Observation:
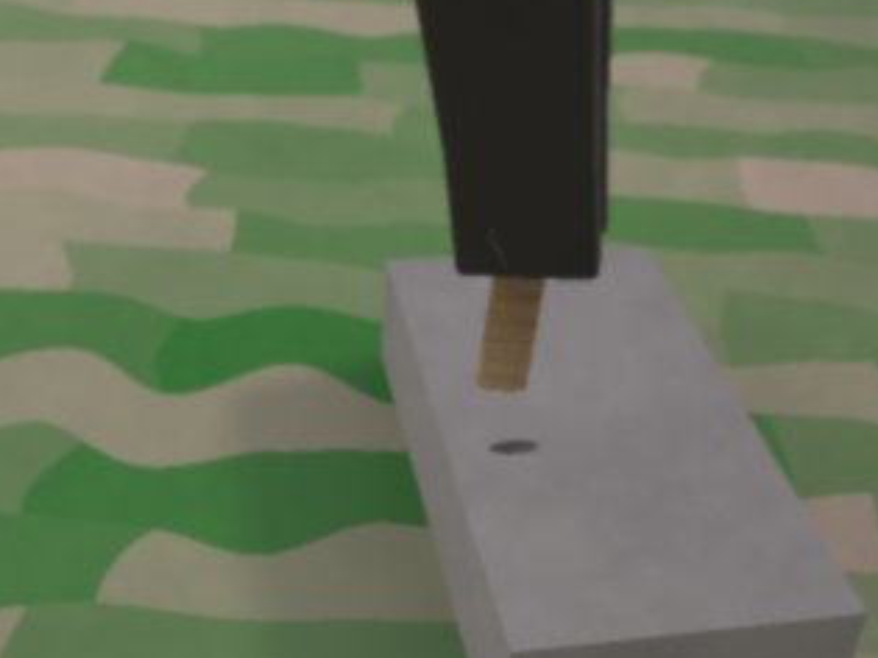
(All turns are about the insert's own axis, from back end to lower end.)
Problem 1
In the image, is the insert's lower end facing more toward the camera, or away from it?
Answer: away
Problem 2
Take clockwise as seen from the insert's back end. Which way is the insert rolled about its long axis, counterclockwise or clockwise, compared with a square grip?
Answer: counterclockwise
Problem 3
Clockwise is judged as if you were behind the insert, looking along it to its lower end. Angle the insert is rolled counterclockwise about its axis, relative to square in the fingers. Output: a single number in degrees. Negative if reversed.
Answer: 14
